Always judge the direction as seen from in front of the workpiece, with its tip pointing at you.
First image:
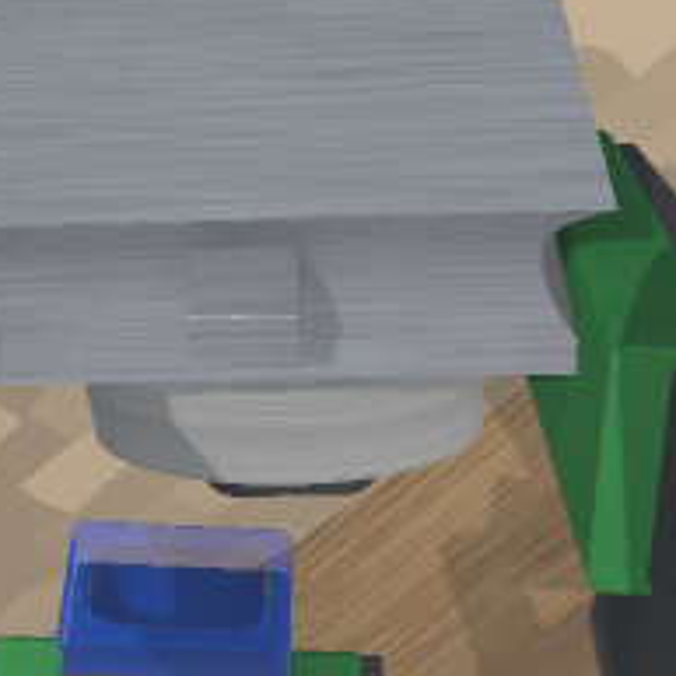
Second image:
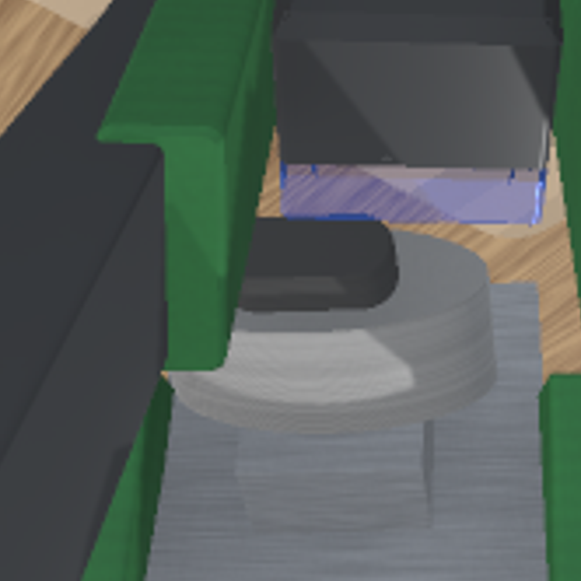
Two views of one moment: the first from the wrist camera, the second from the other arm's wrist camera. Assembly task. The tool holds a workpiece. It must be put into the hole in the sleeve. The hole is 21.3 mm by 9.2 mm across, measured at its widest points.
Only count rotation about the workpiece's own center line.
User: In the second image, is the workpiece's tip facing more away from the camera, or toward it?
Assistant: toward

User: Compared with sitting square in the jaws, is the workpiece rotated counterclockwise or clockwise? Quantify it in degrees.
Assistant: 0°
